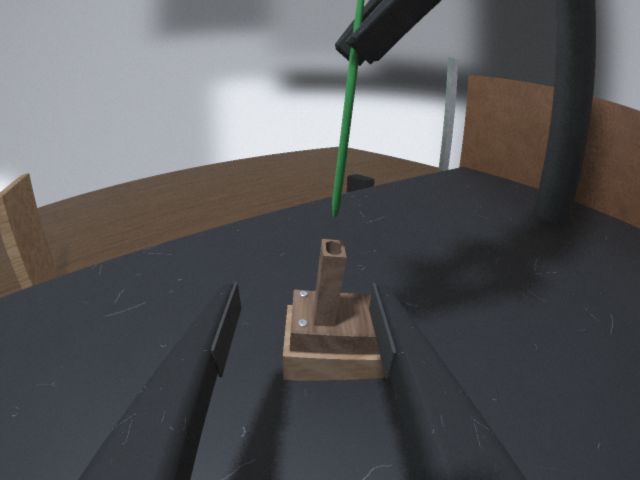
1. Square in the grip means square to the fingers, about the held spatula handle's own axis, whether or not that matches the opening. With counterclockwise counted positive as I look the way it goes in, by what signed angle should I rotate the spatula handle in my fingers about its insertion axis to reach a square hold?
17.0°
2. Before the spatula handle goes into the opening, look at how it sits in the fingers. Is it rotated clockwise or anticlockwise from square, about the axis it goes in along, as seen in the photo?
It's rotated clockwise from square.
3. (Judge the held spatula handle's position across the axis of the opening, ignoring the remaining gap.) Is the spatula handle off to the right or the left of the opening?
It's off to the left.
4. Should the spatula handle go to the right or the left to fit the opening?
It should go to the right.
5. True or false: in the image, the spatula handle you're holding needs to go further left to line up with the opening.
False
